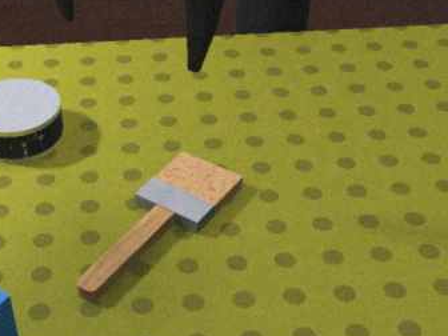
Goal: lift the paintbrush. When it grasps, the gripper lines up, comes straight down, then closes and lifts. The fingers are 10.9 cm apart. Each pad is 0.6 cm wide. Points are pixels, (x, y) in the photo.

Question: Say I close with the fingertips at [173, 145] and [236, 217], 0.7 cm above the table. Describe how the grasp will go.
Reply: It's held firmly, and lifts cleanly.
